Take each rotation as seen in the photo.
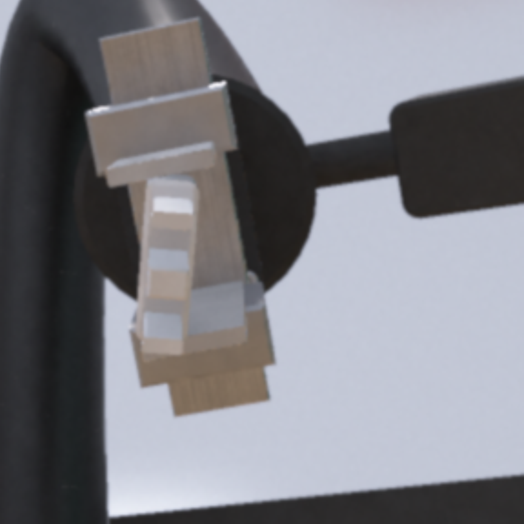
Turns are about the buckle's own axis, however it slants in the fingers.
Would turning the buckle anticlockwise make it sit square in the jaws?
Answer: Yes
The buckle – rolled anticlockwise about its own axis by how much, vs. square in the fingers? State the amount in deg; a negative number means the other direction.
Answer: -15
